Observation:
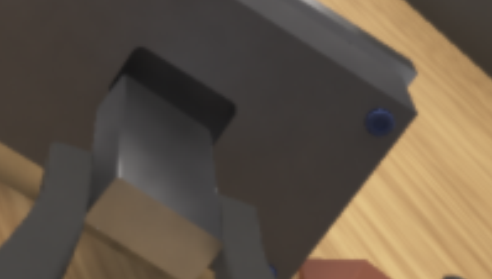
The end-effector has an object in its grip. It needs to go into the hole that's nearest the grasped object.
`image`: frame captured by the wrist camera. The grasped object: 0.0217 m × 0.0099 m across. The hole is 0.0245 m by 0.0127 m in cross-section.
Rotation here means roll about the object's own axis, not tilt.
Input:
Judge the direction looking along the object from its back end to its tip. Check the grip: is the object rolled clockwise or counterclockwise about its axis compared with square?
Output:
clockwise

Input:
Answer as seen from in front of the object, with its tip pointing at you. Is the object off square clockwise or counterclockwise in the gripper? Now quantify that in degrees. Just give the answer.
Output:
counterclockwise, 16°

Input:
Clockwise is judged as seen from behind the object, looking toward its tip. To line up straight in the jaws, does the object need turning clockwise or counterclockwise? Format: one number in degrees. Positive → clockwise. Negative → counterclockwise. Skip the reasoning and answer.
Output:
-16

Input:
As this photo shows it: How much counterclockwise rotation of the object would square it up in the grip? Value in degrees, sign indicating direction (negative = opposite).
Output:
16

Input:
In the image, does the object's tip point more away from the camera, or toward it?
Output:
away
